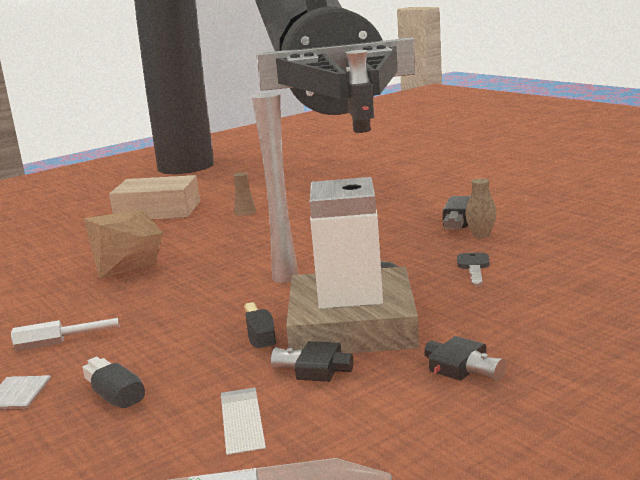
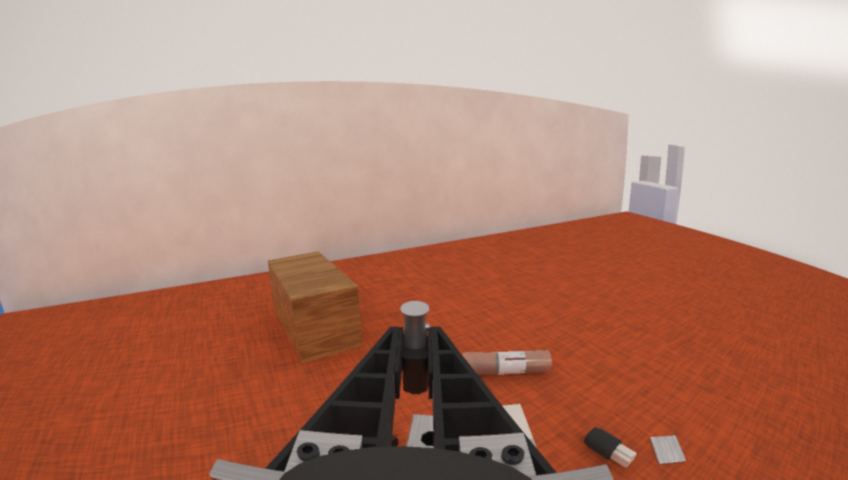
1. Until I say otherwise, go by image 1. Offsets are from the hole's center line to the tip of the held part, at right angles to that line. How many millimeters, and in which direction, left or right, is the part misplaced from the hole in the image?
7.3 mm, right

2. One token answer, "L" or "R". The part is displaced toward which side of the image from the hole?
R

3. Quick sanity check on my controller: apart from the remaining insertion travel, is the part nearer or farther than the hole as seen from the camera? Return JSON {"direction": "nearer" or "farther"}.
{"direction": "nearer"}
